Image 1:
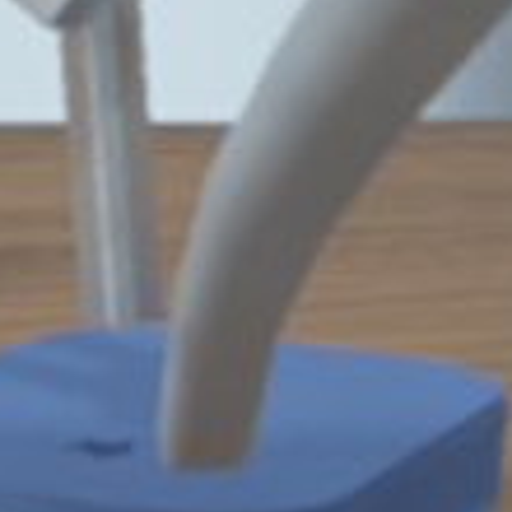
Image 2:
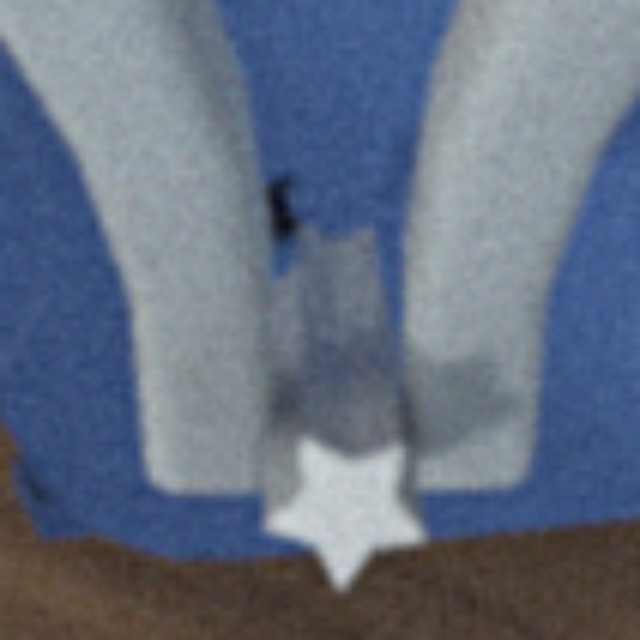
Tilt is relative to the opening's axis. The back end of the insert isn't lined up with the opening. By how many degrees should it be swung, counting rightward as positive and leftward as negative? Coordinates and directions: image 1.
+7.4°
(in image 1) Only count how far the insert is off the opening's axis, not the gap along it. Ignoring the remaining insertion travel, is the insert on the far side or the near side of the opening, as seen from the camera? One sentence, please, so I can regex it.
It is on the far side.
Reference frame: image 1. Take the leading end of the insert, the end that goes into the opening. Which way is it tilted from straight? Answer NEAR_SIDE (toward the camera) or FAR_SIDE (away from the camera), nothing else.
FAR_SIDE
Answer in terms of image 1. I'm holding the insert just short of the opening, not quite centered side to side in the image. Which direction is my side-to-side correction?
Leftward.
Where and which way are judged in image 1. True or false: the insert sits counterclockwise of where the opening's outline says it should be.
False.
